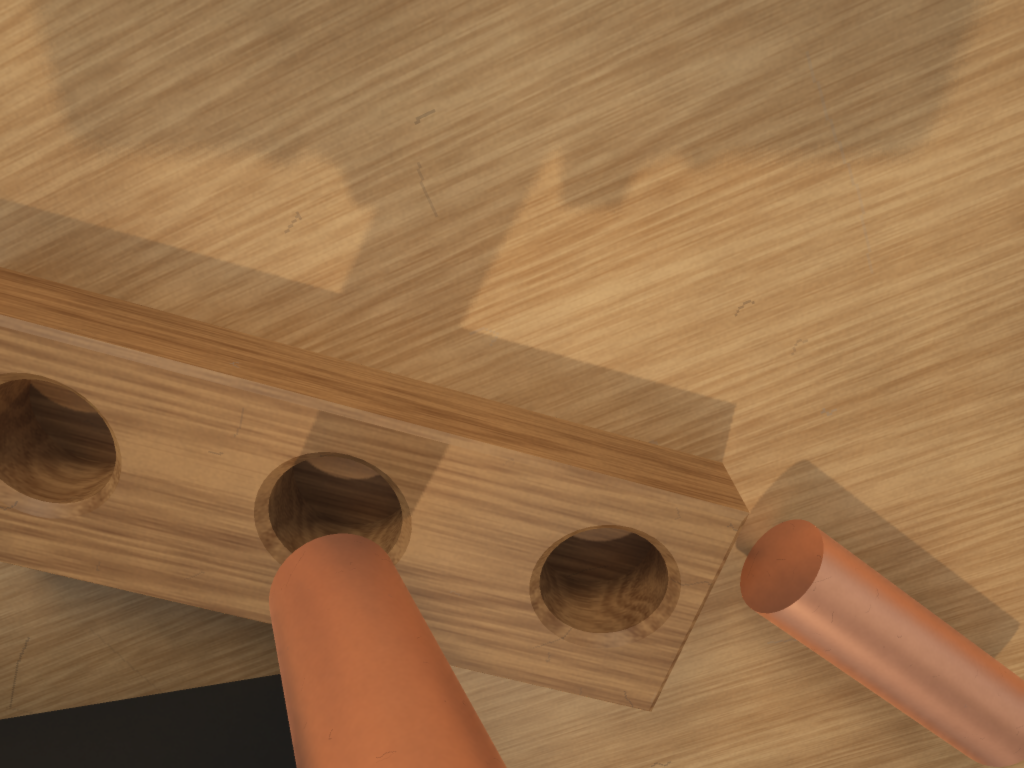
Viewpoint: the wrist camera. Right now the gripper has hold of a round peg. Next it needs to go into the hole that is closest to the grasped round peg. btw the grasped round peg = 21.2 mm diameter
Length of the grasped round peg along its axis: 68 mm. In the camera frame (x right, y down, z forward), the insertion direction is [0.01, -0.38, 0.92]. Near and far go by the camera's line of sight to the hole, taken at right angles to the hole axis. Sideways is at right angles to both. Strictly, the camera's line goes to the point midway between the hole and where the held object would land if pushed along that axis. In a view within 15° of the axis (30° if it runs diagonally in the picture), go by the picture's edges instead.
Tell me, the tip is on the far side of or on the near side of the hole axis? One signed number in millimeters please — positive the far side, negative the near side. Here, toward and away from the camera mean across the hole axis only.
3.7

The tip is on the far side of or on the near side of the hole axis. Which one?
far side

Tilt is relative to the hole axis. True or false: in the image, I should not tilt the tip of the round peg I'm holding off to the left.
True

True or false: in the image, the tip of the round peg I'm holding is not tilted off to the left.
False

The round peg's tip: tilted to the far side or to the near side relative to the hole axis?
far side
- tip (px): [335, 592]
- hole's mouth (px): [333, 521]
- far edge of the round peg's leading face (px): [318, 650]
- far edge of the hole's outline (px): [313, 573]
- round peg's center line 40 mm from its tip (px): [390, 749]
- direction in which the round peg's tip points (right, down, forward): [-0.38, -0.20, 0.90]
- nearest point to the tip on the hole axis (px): [314, 567]
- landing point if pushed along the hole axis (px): [351, 545]
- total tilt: 24.9°
